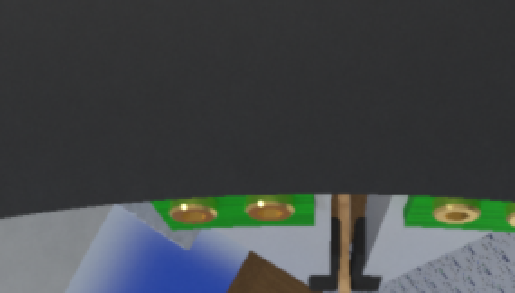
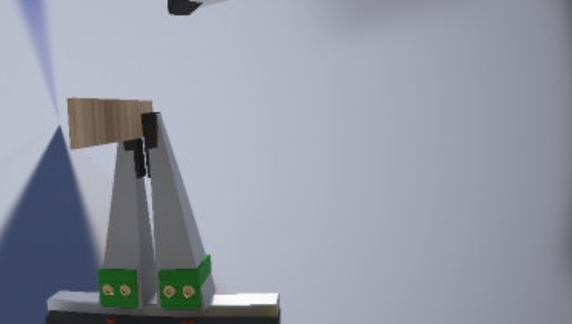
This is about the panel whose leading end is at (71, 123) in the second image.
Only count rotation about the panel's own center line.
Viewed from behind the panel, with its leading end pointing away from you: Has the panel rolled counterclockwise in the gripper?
yes
